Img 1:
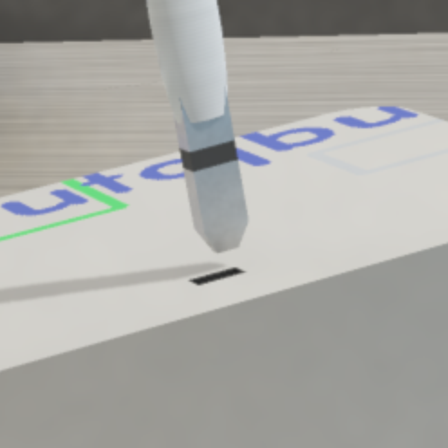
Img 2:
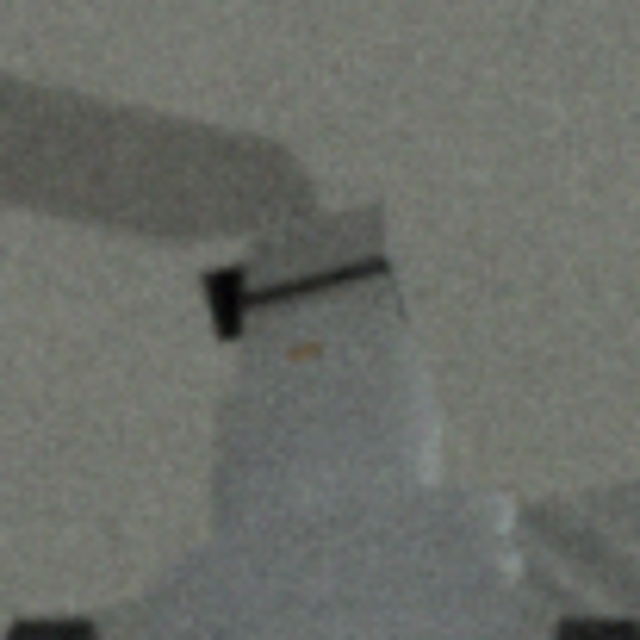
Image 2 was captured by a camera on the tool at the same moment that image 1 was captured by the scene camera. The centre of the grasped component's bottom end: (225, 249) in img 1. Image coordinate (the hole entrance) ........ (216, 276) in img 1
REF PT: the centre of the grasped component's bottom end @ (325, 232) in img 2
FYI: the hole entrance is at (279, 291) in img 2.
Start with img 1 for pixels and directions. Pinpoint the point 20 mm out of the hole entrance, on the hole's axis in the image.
(183, 88)

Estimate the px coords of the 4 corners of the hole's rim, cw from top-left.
(187, 280), (235, 266), (246, 272), (198, 285)

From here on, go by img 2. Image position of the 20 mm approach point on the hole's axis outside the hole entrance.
(274, 460)

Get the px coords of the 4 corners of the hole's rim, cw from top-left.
(198, 273), (340, 237), (359, 309), (218, 343)

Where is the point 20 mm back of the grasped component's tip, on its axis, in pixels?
(325, 405)

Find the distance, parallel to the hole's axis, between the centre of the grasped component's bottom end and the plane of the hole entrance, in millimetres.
2 mm

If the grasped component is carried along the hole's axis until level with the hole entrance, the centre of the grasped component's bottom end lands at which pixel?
(325, 219)

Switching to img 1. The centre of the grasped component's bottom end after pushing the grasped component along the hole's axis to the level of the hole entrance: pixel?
(228, 266)

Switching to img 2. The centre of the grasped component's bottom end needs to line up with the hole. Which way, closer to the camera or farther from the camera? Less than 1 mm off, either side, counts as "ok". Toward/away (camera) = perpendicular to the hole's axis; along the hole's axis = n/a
farther

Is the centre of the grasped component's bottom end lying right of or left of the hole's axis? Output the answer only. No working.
right

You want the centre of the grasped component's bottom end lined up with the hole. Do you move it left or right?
left

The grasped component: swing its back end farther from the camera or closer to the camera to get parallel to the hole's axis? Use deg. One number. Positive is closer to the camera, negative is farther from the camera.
1
